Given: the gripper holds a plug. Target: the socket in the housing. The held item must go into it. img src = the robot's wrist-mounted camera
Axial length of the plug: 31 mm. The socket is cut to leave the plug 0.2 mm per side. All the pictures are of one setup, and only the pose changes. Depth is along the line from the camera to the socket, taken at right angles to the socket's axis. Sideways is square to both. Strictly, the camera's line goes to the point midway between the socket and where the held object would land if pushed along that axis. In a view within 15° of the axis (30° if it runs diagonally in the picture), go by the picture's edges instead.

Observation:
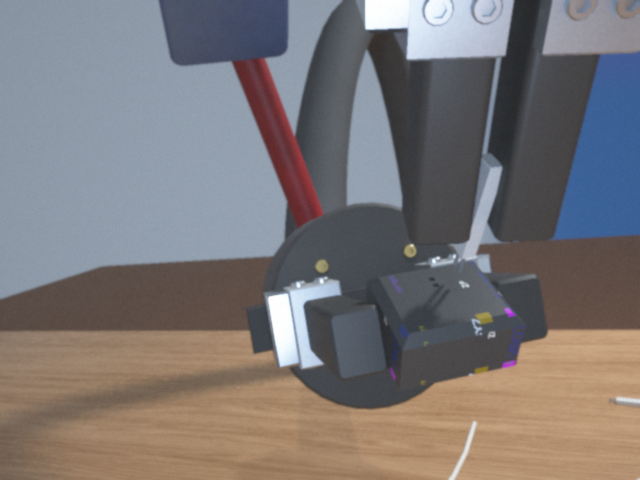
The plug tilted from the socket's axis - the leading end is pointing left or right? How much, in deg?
Left, 7°
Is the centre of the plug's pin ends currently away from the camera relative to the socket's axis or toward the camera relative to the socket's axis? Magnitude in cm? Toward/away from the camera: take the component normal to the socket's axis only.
Away, 0.31 cm
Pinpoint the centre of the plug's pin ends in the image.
(457, 268)
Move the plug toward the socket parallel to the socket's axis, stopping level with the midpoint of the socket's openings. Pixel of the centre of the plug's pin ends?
(455, 277)

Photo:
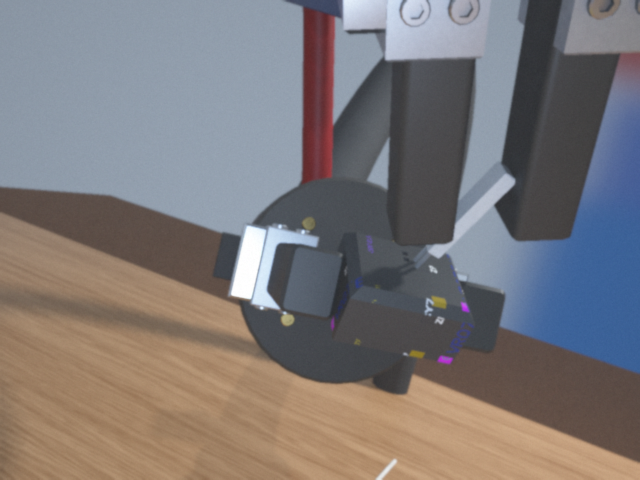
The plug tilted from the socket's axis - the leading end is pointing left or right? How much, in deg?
Left, 17°
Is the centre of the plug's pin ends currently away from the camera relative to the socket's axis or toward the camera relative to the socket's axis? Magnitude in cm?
Toward, 0.18 cm
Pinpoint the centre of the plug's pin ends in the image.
(415, 263)
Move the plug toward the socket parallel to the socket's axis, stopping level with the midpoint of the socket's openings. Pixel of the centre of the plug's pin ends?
(414, 264)

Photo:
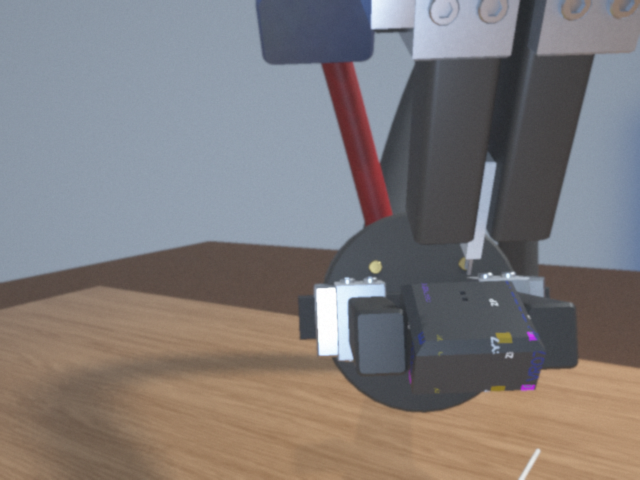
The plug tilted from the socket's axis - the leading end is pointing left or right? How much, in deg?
0°
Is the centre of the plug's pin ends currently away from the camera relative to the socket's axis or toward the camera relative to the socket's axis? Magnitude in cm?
0.00 cm
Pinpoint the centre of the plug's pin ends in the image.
(467, 270)
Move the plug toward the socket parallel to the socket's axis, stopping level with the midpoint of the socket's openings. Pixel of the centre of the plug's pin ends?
(463, 295)

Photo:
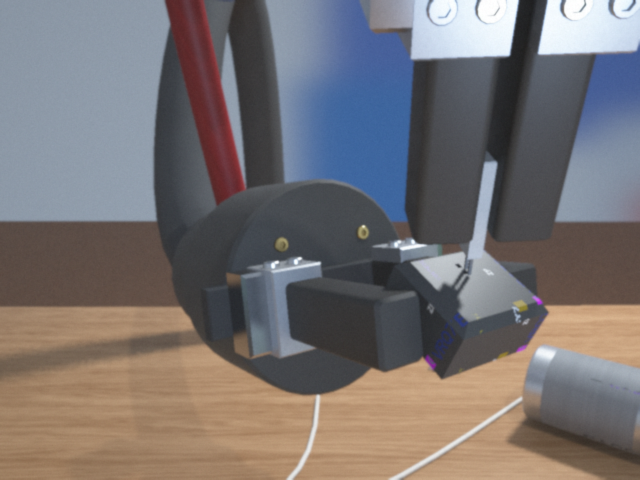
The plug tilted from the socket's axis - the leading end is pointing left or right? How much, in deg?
Right, 14°
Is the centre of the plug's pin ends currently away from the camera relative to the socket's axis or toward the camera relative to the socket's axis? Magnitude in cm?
Toward, 0.03 cm
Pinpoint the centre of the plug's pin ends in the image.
(467, 270)
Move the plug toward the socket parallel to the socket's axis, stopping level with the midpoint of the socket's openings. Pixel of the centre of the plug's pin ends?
(466, 271)

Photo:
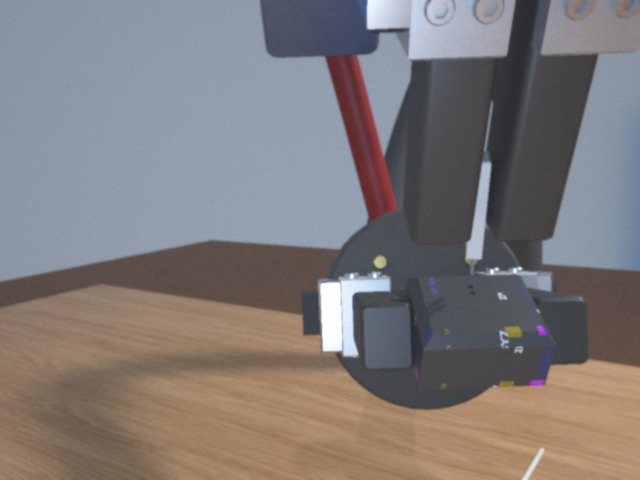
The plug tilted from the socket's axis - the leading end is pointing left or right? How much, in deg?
Right, 3°
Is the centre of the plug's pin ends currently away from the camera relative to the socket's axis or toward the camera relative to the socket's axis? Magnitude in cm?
Away, 0.10 cm
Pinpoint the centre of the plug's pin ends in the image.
(471, 271)
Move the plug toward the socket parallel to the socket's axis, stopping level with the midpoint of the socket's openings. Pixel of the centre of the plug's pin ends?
(469, 286)

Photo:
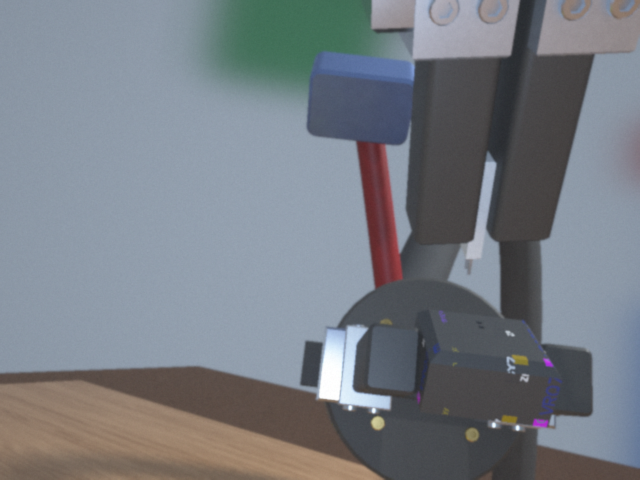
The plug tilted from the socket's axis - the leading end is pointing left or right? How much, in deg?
Right, 2°
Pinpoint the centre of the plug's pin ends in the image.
(467, 270)
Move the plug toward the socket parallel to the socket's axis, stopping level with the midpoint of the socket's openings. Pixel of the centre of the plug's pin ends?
(456, 322)

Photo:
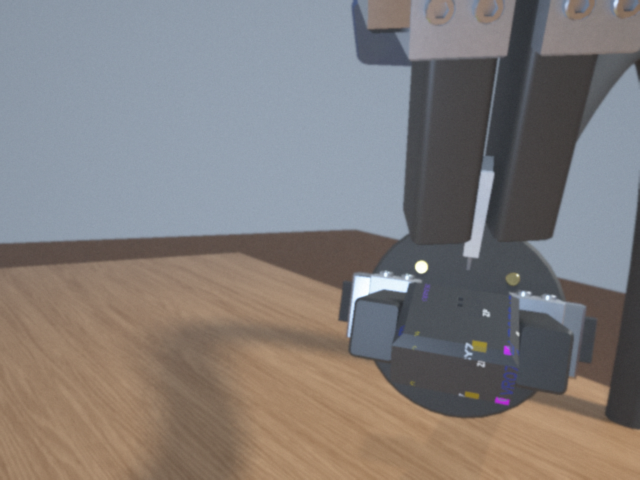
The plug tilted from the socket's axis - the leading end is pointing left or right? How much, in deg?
Left, 2°
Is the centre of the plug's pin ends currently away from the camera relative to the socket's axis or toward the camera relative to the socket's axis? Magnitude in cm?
Toward, 0.07 cm
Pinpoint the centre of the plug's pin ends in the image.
(468, 265)
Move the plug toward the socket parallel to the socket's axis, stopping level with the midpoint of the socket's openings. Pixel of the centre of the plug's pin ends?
(463, 304)

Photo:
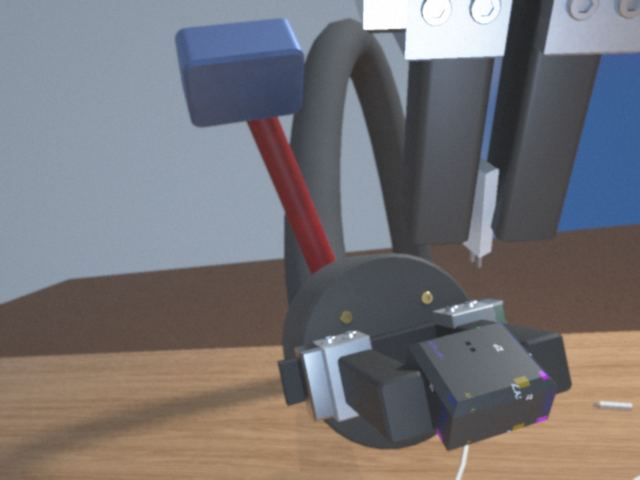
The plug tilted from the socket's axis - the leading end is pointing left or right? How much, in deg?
Right, 3°
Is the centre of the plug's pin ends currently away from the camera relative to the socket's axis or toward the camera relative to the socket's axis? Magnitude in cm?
Away, 0.28 cm
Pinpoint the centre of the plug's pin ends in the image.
(475, 263)
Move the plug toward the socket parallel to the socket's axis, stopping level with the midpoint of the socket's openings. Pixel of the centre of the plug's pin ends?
(463, 338)
